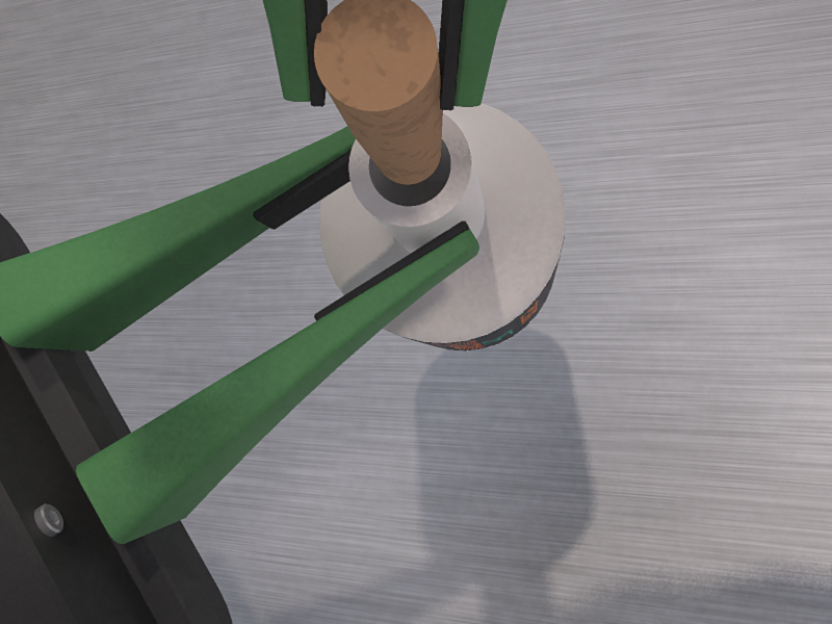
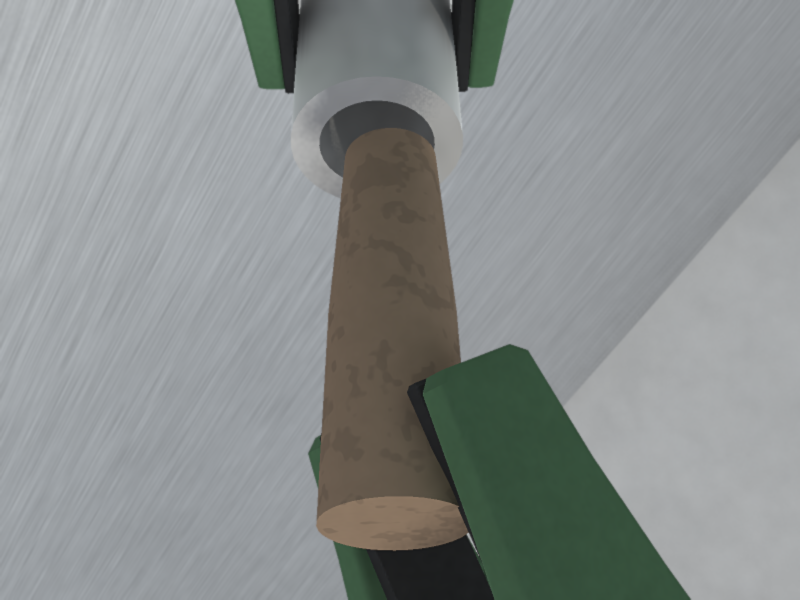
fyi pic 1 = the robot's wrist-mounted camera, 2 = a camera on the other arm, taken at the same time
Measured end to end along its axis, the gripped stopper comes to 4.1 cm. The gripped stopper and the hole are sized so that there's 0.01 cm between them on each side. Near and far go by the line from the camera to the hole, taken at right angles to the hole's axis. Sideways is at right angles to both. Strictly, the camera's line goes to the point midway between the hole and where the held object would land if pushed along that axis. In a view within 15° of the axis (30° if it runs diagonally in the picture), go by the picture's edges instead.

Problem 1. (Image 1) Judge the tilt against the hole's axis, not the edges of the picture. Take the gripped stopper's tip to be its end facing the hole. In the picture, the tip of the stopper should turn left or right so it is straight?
right
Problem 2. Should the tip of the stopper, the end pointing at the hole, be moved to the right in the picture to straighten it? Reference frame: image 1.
Yes
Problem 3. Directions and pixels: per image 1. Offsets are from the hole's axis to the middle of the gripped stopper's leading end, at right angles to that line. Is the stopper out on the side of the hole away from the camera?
Yes
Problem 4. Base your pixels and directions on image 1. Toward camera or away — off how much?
1.5 mm away from the camera.
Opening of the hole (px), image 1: [409, 165]
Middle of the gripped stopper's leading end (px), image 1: [408, 152]
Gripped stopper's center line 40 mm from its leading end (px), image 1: [376, 53]
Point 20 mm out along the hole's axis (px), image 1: [389, 130]
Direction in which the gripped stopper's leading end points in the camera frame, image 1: [0.08, 0.09, 0.99]
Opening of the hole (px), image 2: [377, 145]
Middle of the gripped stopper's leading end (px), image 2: [390, 160]
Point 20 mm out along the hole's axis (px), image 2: [378, 290]
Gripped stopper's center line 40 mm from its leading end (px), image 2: [395, 514]
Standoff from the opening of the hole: 1.5 mm
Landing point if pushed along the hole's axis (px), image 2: [390, 151]
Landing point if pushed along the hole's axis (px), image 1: [409, 154]
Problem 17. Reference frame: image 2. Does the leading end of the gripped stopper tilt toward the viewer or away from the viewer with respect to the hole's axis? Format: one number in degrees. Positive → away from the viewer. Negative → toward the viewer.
-3
